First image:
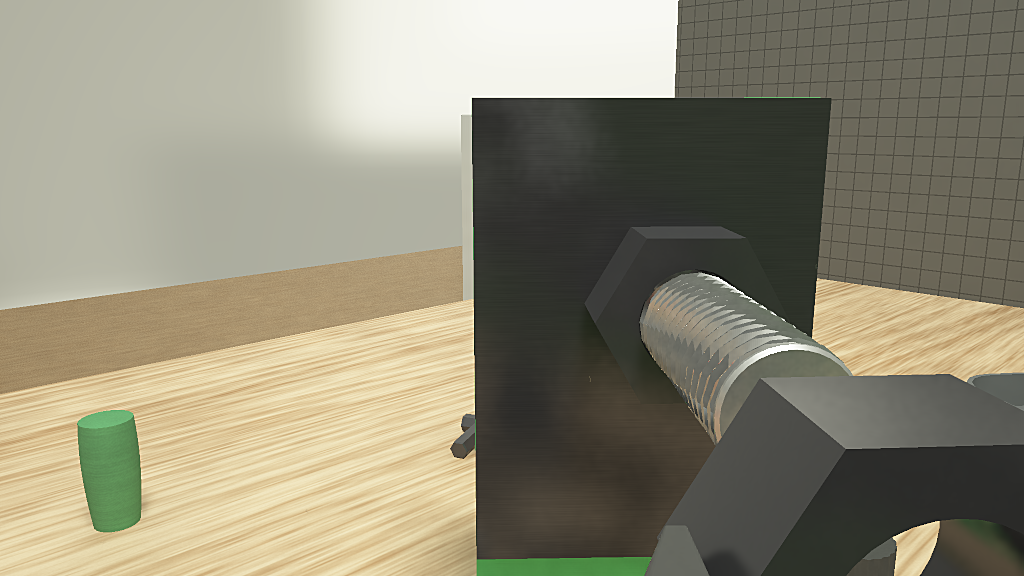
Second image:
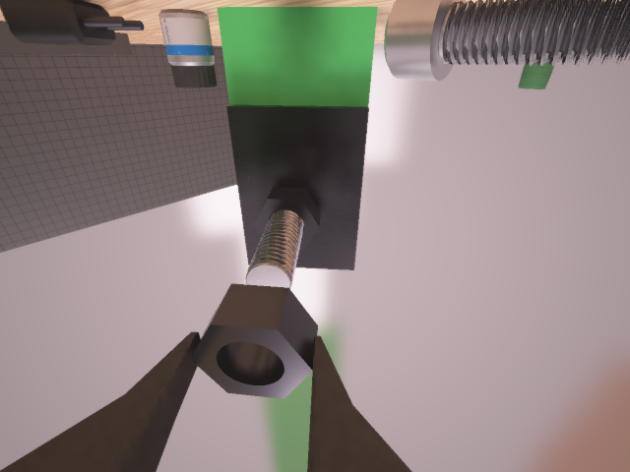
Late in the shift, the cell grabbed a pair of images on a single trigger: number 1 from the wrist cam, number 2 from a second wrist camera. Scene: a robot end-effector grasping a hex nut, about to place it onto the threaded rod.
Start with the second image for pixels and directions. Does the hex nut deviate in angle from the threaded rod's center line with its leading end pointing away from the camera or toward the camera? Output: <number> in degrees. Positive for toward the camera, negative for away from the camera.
1

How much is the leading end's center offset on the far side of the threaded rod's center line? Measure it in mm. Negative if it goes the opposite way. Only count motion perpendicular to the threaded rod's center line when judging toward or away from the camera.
-4.3

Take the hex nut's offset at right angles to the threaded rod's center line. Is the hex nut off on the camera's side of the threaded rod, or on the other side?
the camera's side

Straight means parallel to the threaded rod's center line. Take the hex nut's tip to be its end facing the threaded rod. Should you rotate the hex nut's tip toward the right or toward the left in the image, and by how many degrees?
Toward the left, 2°

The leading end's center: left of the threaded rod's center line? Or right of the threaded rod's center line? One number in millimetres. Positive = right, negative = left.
3.2

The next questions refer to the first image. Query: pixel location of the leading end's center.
(840, 530)

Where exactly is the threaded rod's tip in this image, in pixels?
(790, 418)

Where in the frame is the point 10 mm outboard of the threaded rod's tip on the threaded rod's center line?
(817, 444)

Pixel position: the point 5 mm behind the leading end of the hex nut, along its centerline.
(861, 552)

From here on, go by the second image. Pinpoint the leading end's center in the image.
(264, 320)

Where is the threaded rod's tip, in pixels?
(268, 282)

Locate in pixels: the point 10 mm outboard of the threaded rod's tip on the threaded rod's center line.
(264, 296)

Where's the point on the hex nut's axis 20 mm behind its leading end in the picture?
(250, 364)

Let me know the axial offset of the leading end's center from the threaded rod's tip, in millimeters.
27.7 mm

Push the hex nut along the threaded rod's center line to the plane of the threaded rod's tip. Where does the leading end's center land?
(276, 278)

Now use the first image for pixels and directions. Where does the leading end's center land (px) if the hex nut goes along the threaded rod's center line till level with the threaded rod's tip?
(761, 438)

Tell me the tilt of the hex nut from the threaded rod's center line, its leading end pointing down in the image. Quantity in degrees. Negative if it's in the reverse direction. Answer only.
0

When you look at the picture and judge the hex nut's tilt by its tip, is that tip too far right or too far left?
The tip is too far left.

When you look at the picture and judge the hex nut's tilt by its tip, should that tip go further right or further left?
The tip should go further right.
